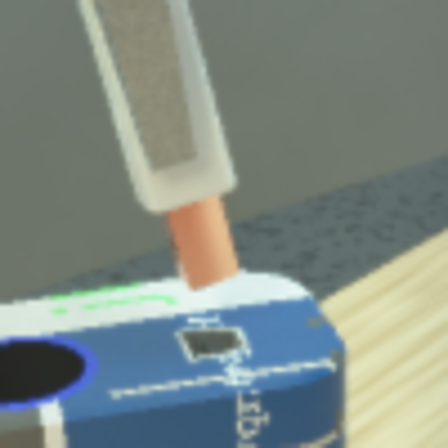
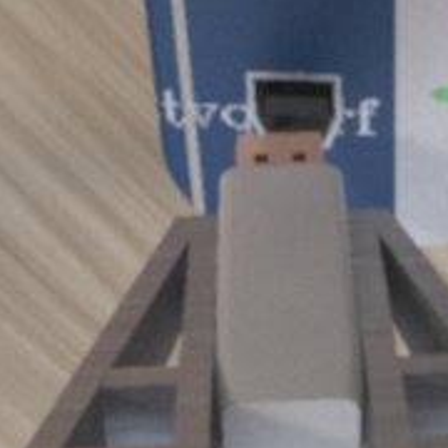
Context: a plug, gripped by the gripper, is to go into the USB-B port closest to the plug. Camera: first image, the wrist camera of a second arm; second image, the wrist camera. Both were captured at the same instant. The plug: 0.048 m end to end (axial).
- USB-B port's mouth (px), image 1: [213, 341]
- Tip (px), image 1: [210, 278]
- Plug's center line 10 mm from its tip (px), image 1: [191, 209]
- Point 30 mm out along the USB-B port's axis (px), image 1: [202, 137]
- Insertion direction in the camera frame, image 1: [0.06, 0.81, 0.59]
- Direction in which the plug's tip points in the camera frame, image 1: [0.26, 0.85, 0.46]
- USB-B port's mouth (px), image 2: [295, 110]
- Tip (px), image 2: [280, 166]
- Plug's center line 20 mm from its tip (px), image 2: [285, 269]
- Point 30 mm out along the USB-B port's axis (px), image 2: [248, 304]
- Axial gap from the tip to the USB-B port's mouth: 10 mm
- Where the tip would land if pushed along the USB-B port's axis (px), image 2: [294, 110]
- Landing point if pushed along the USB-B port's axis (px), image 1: [213, 341]
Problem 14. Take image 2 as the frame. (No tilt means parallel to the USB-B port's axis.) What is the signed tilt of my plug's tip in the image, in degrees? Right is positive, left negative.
-6.8°
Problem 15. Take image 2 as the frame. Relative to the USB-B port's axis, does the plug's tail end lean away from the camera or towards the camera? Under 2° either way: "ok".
Towards
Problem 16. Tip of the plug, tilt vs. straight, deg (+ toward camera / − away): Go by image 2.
-12.1°
